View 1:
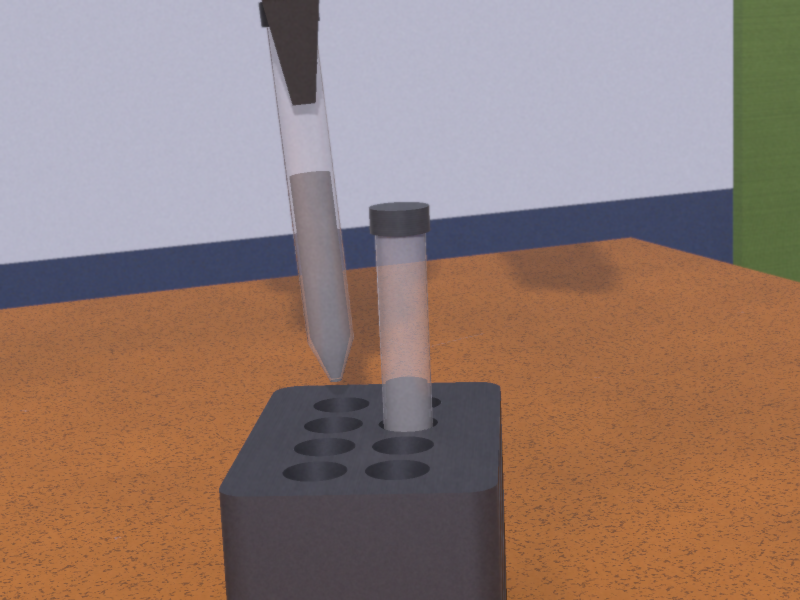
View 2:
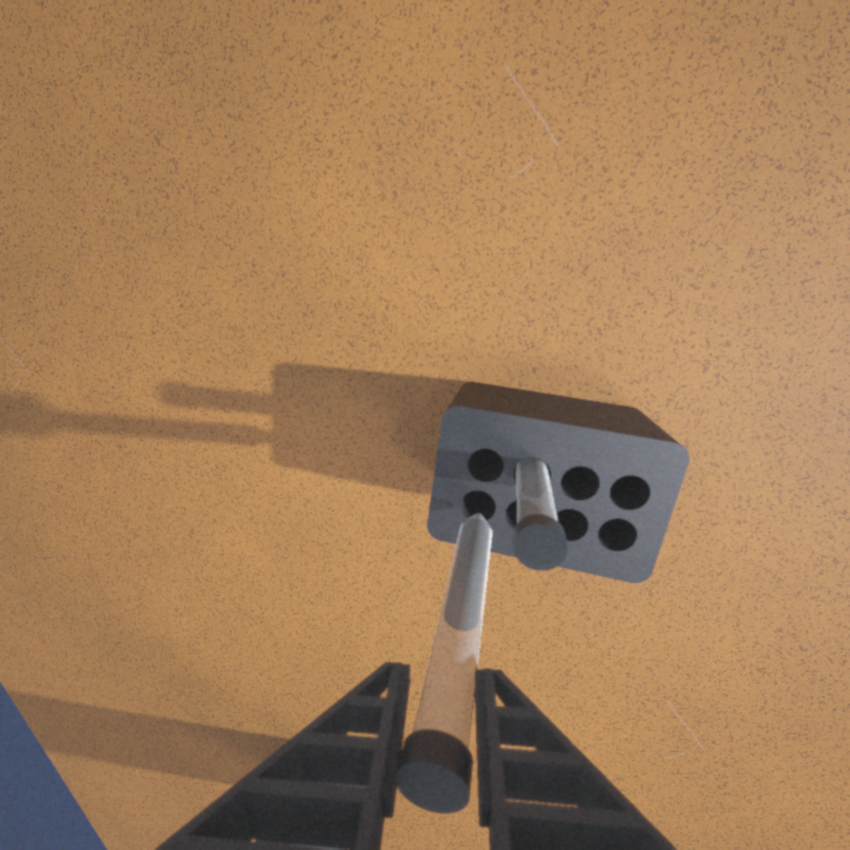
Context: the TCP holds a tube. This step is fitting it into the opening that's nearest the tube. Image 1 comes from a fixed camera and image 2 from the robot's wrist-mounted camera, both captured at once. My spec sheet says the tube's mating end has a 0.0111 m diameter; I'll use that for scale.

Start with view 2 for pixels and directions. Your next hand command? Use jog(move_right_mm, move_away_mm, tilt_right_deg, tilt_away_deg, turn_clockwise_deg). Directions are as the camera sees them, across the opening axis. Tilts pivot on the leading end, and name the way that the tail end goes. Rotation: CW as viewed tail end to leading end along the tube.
jog(-0.7, -0.9, 0, -4, 0)
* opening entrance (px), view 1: [341, 404]
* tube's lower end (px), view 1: [335, 380]
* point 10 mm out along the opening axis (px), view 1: [339, 363]
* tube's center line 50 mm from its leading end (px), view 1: [309, 170]
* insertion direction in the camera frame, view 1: [0.04, 0.98, 0.20]
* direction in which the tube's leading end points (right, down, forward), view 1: [0.11, 0.97, 0.19]
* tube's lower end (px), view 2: [478, 516]
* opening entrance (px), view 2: [478, 506]
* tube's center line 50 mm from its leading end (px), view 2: [460, 619]
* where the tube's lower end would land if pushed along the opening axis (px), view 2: [479, 509]
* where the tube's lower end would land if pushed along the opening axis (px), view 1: [337, 405]
